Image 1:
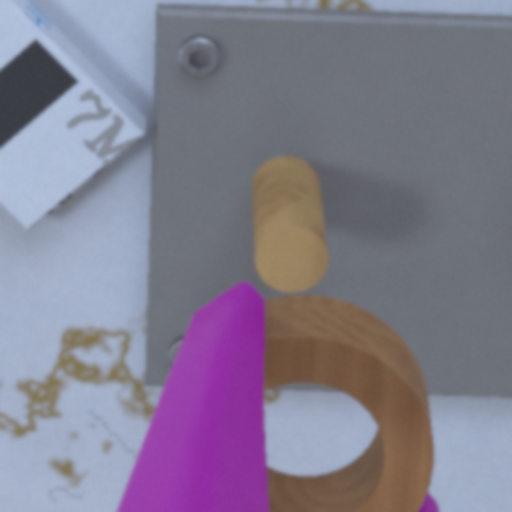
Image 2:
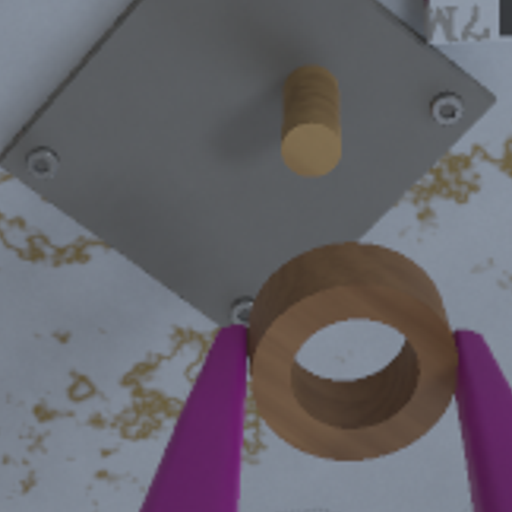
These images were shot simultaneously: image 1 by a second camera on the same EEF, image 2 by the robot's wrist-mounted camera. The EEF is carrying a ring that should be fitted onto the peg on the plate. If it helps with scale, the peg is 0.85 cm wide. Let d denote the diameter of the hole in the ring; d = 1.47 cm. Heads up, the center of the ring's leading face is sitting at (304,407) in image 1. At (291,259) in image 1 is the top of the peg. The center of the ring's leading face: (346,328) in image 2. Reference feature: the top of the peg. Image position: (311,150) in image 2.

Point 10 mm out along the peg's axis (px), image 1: (295,301)
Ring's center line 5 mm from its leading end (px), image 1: (304,432)
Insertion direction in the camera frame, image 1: [0.00, -0.32, 0.95]
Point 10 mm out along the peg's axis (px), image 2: (311,185)
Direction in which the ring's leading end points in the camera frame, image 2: [-0.05, -0.37, 0.93]
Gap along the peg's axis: 39.5 mm
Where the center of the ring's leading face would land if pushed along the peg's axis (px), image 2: (340,167)
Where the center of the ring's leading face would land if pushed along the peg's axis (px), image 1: (288,221)

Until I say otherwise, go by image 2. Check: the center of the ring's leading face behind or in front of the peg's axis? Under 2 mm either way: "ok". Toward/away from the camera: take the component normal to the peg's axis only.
Behind

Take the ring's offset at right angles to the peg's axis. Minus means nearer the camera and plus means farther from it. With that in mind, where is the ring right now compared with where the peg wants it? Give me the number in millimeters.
+2.8 mm

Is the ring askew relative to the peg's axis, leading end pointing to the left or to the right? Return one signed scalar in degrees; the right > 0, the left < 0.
-4.8

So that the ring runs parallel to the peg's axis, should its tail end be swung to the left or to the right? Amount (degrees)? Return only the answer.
Left, 4.8°

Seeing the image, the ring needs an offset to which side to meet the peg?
The left

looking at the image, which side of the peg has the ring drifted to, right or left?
right

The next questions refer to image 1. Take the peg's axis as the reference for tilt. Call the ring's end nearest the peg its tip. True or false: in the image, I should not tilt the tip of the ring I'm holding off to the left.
False
